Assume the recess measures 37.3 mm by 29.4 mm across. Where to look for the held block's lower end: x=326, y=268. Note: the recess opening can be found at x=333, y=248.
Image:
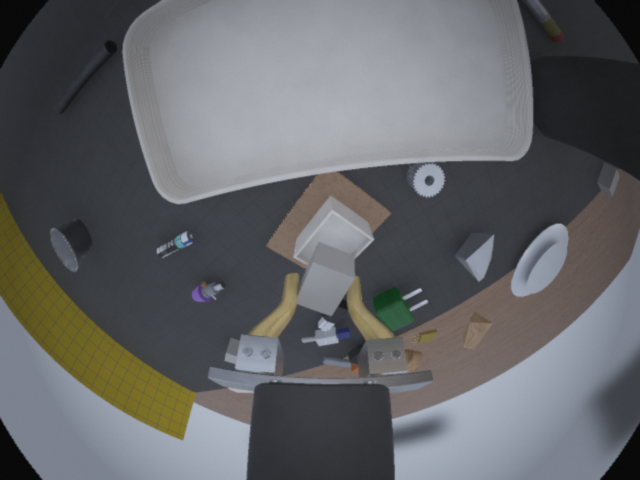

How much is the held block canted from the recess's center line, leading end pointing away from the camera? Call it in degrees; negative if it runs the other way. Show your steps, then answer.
If it were straight, the held block would be seen about 39° from end-on
It's seen about 34° from end-on
Its back end leans 39 - 34 = 5° nearer to the camera, so its leading end points further from the camera
=> +5
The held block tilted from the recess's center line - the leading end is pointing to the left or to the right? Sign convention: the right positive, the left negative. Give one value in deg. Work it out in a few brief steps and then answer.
Leading end at x=326, y=268
20 mm back along its center line: x=323, y=289
If it were straight, that would be at x=327, y=291
The difference has a component of 3.7 px to the left
At about 1.85 px/mm, that's 3.7 / 1.85 = 2.0 mm
Its back end leans asin(2.0 / 20) = 6° that way, so its leading end points to the right
=> +6
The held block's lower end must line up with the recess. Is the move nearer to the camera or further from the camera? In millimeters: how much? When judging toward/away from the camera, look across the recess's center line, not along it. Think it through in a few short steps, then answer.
Leading end at x=326, y=268, recess at x=333, y=248
Gap along the axis ≈ 7.0 mm
Pushed straight in, it lands at x=326, y=261
Its miss has a component of 12.9 px further from the camera
Scale that way ≈ 1.31 px/mm
Offset = 12.9 / 1.31 = 9.8 mm
=> nearer, 9.8 mm
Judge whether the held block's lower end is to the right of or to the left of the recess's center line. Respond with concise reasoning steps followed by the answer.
Leading end at x=326, y=268, recess at x=333, y=248
Gap along the axis ≈ 7.0 mm
Pushed straight in, it lands at x=326, y=261
Its miss has a component of 7.0 px to the left
Scale that way ≈ 1.6 px/mm
Offset = 7.0 / 1.6 = 4.4 mm
=> left
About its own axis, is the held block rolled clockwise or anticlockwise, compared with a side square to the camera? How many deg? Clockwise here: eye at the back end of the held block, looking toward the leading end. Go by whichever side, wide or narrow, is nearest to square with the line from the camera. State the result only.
clockwise, 14 degrees
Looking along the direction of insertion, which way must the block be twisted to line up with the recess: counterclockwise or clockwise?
clockwise
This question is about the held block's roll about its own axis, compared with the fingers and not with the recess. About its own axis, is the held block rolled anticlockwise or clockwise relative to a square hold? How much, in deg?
clockwise, 19 degrees
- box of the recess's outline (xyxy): [296, 213, 370, 277]
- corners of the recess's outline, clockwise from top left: x=332, y=213, x=370, y=239, x=333, y=277, x=296, y=256
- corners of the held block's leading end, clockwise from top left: x=318, y=241, x=354, y=255, x=334, y=291, x=301, y=279
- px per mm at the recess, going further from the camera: 1.4
